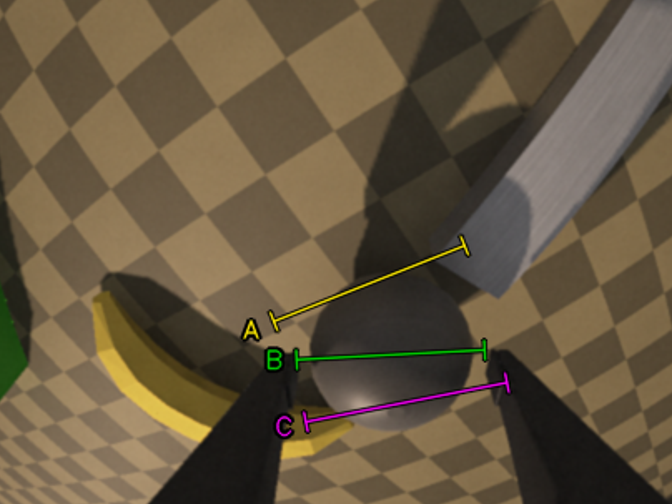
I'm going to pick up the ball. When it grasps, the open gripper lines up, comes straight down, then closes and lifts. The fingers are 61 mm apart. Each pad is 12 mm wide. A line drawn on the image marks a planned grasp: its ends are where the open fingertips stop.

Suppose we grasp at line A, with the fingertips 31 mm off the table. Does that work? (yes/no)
no
